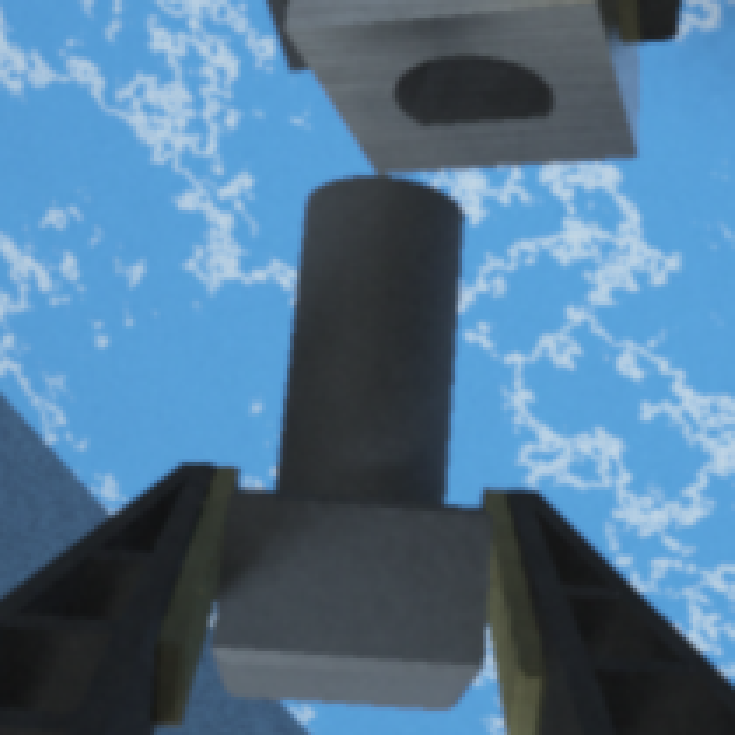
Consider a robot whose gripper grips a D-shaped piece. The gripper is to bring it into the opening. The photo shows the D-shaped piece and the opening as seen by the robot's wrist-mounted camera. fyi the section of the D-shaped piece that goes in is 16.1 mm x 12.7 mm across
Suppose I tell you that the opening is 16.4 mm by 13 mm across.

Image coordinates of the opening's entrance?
[474, 98]

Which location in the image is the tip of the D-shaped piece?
[385, 213]

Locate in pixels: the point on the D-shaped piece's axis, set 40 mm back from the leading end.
[351, 606]

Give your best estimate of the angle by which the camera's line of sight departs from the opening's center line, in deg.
60 degrees

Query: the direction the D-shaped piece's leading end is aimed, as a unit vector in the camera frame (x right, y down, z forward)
[0.05, -0.93, 0.36]

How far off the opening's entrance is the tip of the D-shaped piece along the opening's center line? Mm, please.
12 mm

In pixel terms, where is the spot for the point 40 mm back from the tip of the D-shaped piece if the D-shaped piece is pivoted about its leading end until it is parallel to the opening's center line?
[353, 607]

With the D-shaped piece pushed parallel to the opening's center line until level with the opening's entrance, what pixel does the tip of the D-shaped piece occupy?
[393, 106]

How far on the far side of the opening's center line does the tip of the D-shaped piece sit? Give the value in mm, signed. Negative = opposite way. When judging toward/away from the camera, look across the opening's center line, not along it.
3

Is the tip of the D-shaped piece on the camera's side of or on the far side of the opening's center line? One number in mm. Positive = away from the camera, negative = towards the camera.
3

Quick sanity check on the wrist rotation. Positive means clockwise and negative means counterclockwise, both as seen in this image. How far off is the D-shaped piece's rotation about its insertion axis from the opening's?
20°

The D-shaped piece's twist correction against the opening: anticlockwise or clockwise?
The twist correction is anticlockwise.

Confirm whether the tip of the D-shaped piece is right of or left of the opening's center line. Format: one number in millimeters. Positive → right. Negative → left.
-8

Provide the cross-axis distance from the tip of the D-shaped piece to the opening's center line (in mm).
9 mm
